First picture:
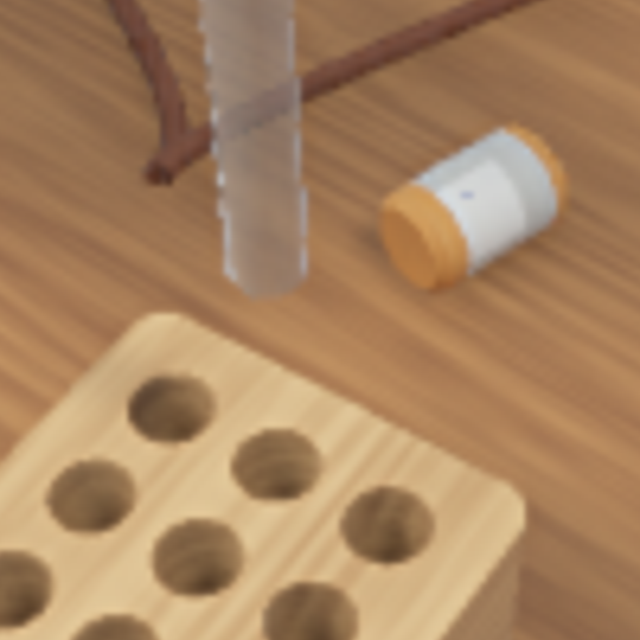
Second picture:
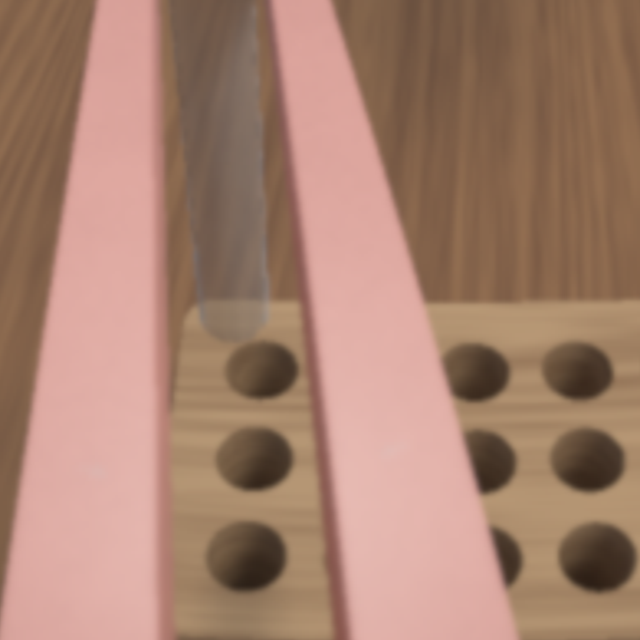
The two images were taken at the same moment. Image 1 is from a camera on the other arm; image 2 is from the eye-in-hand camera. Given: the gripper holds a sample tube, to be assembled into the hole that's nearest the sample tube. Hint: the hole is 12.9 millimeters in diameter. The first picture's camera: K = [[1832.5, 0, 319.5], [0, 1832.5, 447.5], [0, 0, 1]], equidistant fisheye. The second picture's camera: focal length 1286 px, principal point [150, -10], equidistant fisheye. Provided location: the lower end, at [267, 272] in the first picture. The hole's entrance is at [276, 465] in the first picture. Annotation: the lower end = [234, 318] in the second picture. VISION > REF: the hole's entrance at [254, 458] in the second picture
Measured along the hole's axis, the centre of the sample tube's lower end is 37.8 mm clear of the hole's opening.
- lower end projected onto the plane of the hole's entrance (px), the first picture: [282, 455]
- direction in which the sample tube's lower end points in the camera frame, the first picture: [0.03, 0.60, 0.80]
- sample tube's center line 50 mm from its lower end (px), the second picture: [215, 44]
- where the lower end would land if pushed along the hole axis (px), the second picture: [243, 460]
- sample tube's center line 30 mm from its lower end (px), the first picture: [253, 90]
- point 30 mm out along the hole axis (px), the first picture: [264, 323]
